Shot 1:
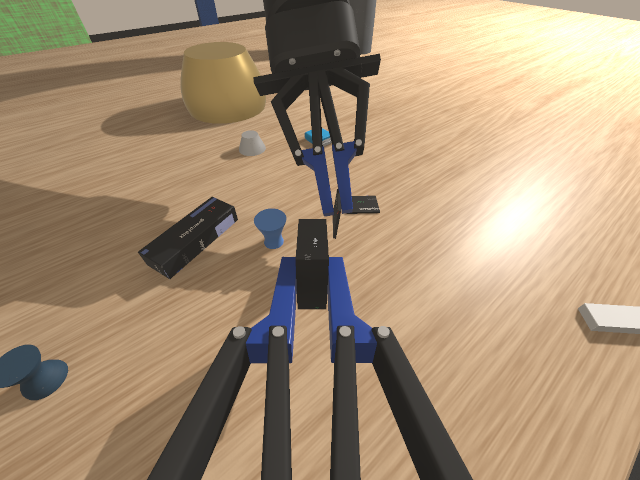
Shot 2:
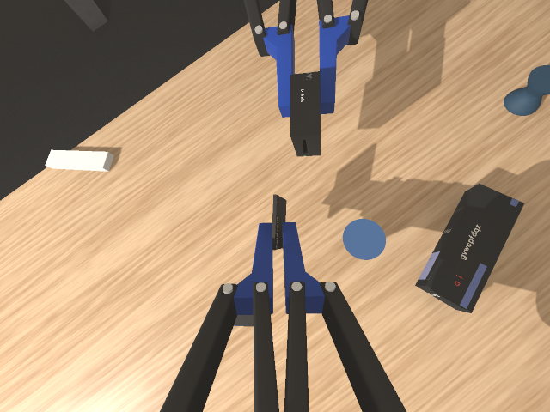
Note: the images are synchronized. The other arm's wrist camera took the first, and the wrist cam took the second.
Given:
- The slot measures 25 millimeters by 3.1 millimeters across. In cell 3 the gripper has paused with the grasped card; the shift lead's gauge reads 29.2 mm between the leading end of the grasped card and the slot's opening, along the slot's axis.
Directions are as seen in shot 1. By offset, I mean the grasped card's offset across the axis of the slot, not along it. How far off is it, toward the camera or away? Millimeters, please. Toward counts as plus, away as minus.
-7.4 mm

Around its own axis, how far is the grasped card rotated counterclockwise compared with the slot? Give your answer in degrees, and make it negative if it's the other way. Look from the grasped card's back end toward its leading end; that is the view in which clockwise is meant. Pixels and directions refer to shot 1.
5

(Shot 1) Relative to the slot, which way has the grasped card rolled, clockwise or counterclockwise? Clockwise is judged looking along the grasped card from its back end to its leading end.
Counterclockwise

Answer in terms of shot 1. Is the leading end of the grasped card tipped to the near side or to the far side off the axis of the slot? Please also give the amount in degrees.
0°

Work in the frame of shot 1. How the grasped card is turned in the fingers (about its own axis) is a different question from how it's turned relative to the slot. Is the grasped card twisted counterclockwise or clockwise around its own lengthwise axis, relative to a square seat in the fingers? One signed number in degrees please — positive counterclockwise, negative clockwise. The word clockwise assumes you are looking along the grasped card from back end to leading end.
16

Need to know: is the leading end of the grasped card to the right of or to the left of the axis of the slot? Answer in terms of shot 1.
Right

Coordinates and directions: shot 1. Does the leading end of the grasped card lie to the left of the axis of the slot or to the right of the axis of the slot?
Right

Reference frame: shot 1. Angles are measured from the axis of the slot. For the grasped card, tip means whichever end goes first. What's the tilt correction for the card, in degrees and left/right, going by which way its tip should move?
2° right

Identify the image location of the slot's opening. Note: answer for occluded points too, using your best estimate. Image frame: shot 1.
x=315, y=243

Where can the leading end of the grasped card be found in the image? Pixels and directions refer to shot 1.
x=337, y=225

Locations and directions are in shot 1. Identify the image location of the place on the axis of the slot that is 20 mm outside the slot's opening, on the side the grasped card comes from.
x=315, y=225

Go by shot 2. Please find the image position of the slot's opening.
x=304, y=147

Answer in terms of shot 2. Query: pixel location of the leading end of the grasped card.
x=280, y=197

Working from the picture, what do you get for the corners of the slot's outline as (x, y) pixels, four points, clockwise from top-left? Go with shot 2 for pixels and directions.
x=300, y=140, x=305, y=139, x=308, y=153, x=303, y=153

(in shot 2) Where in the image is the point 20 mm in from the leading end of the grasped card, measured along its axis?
x=279, y=229

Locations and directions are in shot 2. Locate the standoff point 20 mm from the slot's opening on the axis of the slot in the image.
x=304, y=180

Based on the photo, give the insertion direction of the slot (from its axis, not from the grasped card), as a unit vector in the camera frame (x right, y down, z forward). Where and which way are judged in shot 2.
[0.00, -1.00, 0.10]

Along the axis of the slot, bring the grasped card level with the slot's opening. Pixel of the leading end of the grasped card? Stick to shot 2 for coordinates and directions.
x=280, y=152

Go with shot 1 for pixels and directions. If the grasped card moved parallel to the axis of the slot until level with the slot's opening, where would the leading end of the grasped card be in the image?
x=340, y=251
